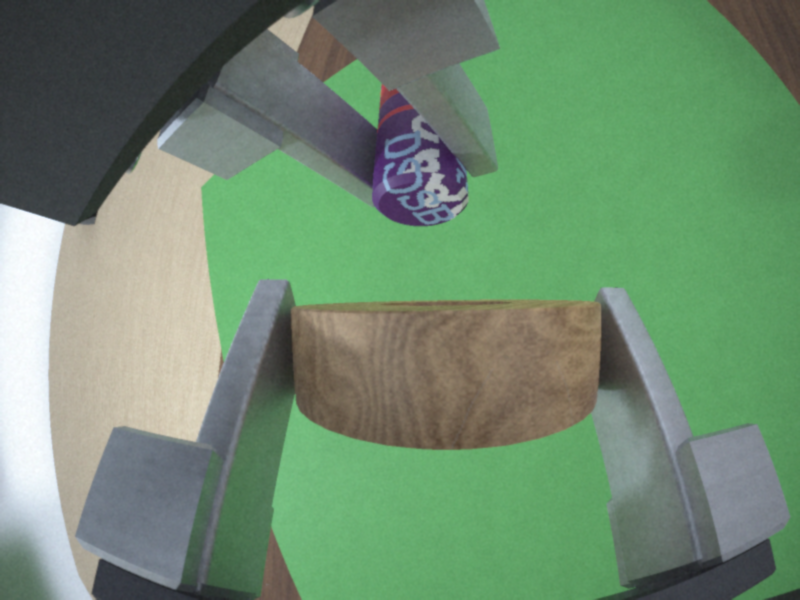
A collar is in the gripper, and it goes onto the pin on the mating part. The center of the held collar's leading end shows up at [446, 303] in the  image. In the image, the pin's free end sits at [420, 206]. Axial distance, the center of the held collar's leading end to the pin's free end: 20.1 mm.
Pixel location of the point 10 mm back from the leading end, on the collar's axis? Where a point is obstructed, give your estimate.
[446, 356]
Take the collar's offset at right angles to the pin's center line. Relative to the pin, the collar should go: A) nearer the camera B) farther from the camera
A
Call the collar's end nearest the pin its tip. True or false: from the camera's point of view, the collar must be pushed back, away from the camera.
False
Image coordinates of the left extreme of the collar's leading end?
[301, 305]
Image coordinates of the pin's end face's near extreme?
[418, 182]
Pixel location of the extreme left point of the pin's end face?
[378, 207]
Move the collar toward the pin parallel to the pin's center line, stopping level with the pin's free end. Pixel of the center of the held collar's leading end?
[444, 210]
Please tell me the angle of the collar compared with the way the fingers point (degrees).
47.7
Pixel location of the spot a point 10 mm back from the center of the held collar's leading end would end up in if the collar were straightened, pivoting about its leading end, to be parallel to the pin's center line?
[446, 356]
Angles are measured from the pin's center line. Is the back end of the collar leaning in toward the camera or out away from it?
away
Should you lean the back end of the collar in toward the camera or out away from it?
toward
